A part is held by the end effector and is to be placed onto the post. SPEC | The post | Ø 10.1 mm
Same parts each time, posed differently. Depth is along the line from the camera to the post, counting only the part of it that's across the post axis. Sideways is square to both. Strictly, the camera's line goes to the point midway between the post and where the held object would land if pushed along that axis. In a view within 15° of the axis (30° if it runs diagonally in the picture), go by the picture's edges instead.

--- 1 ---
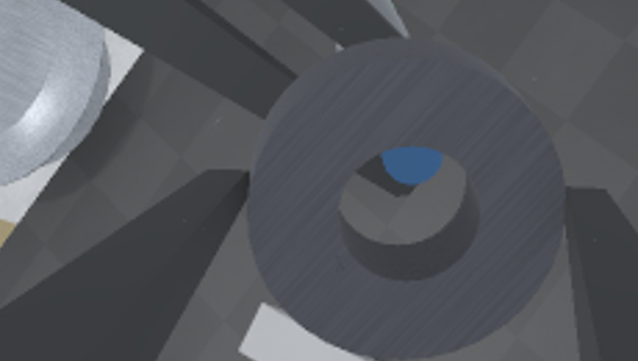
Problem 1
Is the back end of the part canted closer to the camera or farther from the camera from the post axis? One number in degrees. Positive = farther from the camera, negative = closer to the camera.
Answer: 0.0
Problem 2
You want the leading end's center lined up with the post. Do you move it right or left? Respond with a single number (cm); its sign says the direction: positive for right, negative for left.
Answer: +0.3
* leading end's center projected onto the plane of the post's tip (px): (393, 161)

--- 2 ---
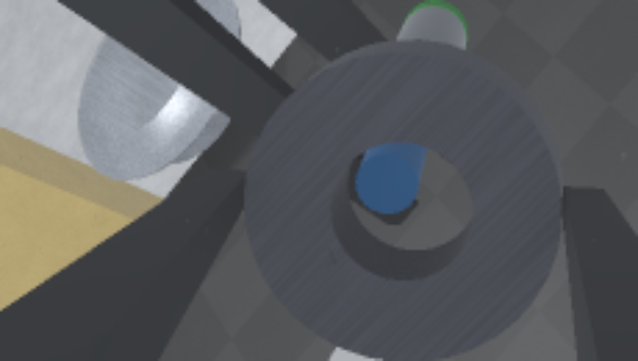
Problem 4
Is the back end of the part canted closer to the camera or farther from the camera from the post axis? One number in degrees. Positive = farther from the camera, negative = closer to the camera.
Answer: -2.3
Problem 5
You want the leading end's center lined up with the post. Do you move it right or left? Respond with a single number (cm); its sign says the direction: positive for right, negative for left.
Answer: -0.4
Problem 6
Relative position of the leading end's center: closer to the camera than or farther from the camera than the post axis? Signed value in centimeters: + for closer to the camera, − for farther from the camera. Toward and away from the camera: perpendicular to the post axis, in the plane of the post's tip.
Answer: +0.2
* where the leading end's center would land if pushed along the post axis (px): (415, 179)

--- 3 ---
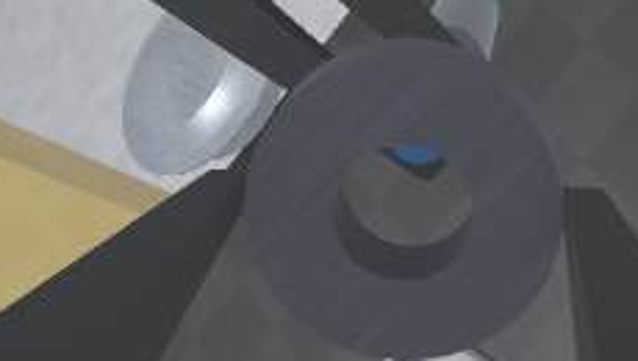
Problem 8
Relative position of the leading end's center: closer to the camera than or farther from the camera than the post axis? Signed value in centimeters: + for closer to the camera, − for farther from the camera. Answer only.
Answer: -0.5
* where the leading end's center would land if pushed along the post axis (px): (417, 164)

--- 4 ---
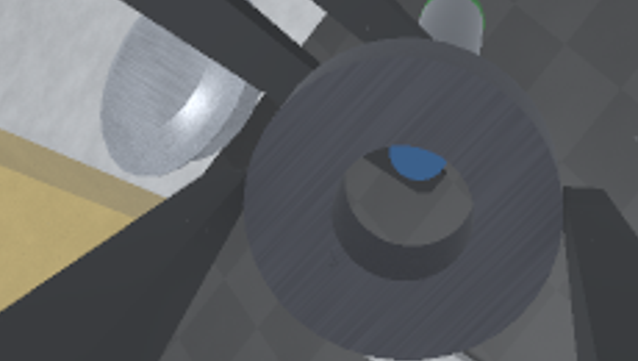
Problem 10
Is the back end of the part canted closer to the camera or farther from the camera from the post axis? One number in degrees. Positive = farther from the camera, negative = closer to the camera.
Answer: 0.0
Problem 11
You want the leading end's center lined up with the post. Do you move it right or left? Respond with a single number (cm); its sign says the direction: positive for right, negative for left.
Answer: 0.0
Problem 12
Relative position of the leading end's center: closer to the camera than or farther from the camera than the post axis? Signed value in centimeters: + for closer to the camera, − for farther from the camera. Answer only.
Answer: 0.0
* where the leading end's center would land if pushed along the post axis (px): (418, 152)

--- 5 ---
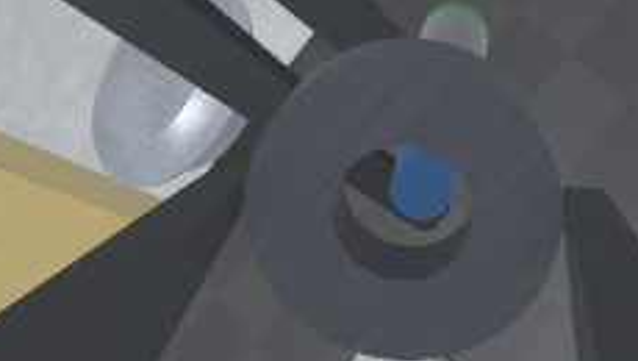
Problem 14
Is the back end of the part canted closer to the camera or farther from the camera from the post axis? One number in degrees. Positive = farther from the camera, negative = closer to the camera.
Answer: -0.2
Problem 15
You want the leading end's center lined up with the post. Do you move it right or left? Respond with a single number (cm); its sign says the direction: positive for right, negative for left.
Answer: +0.2
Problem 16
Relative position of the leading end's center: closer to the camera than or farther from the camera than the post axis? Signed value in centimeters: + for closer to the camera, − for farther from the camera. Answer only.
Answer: +0.1
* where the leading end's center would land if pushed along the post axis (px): (411, 180)

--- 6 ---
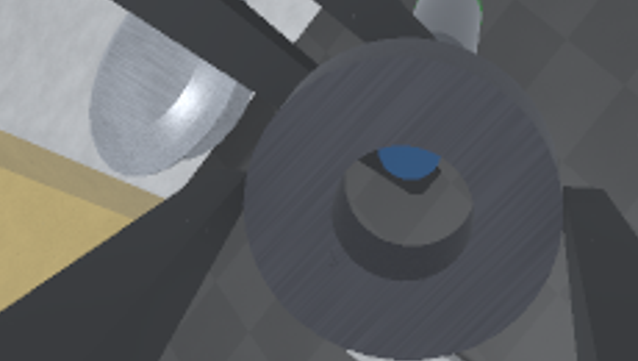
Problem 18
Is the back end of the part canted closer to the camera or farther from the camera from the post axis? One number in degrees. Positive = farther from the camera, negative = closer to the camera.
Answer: 0.0
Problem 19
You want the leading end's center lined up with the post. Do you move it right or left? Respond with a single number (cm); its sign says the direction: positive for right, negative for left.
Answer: -0.2
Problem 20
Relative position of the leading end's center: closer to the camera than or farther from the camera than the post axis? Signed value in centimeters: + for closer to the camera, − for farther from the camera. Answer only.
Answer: -0.5
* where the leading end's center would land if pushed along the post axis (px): (412, 178)
